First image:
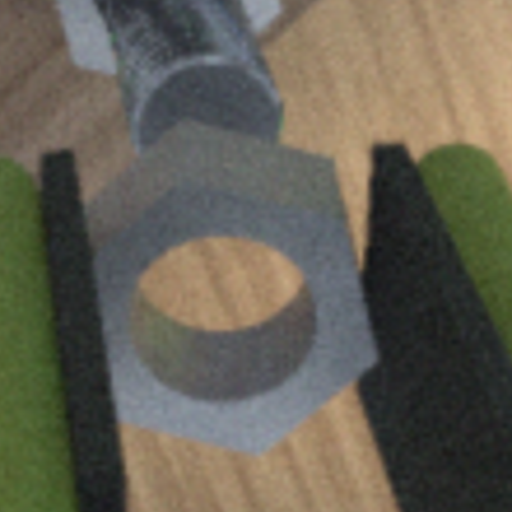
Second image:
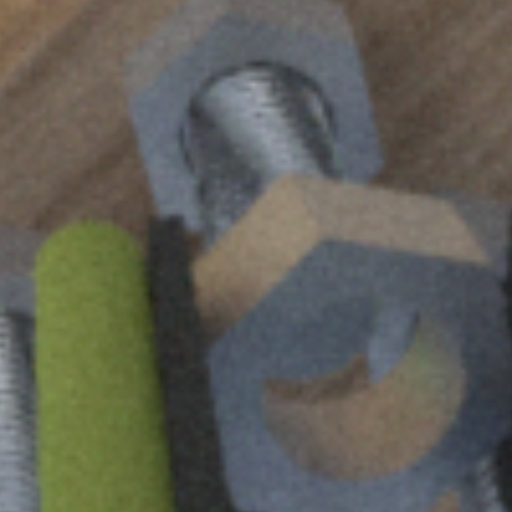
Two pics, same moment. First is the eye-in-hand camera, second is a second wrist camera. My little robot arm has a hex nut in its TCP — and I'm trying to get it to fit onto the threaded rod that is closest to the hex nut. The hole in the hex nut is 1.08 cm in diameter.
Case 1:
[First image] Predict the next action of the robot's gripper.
Tilt the hex nut's tail end 6 deg to the right, pivoting on its leading end. Shift the hex nut 1.4 mm to the right and 4.0 mm nearer to the camera. Then slide it straight on.

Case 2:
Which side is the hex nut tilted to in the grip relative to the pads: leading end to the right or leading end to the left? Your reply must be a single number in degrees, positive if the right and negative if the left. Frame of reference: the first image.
7
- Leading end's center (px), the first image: [220, 252]
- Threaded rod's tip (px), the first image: [208, 128]
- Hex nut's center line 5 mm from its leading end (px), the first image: [221, 292]
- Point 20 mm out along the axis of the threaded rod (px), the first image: [253, 276]
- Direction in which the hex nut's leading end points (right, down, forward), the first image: [0.04, -0.43, 0.90]
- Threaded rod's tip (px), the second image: [301, 311]
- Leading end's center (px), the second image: [325, 316]
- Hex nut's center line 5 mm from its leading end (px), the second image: [347, 358]
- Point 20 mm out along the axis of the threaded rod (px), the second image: [344, 488]
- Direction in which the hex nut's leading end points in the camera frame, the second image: [-0.19, -0.42, 0.89]
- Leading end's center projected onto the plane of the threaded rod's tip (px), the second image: [307, 246]
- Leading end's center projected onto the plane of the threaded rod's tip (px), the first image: [202, 189]

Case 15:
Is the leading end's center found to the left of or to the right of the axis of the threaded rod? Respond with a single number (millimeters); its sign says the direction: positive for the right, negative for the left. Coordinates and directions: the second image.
1.3

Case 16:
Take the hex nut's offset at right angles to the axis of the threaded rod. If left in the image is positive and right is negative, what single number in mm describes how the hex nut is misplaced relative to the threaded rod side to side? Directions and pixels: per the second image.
-1.3 mm
